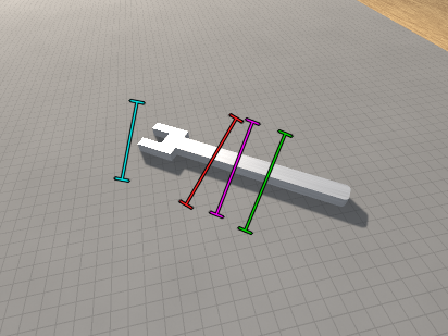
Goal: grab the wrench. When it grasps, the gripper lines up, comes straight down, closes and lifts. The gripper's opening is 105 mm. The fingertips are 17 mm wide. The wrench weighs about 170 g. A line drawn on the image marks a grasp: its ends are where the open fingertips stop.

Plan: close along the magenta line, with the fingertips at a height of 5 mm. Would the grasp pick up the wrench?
Yes.
